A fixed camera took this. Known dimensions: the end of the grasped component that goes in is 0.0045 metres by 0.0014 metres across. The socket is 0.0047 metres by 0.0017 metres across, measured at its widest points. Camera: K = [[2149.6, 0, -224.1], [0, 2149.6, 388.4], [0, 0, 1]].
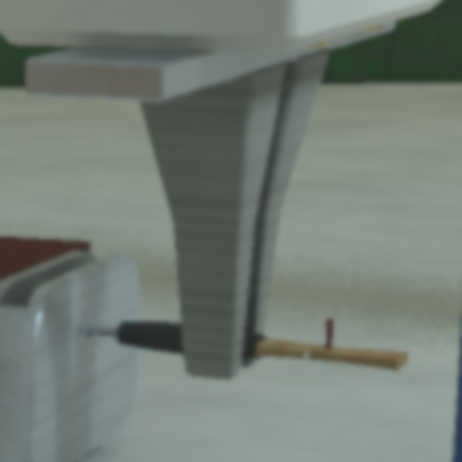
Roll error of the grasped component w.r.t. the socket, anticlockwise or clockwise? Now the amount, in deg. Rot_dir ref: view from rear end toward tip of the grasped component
Hard to tell from this view: probably between 17.0 degrees clockwise and 36.0 degrees anticlockwise. I'd look again from closer, or from another side.

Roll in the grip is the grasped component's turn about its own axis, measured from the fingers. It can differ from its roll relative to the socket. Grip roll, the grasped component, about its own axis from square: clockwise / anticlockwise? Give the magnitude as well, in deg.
Can't tell exactly from this view: somewhere between 14.0 degrees clockwise and 38.0 degrees anticlockwise. I'd look again from closer, or from another side.

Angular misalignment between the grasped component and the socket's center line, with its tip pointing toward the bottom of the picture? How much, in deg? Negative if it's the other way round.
-1.3

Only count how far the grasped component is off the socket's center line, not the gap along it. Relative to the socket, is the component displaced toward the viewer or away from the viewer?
Toward the viewer
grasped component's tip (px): (80, 328)
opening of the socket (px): (89, 332)
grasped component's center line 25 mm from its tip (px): (203, 340)
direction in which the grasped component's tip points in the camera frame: [-0.86, -0.11, 0.49]
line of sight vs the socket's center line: 72.9 degrees

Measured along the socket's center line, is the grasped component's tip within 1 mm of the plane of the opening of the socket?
yes
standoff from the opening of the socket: 0.3 mm
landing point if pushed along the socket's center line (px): (79, 328)
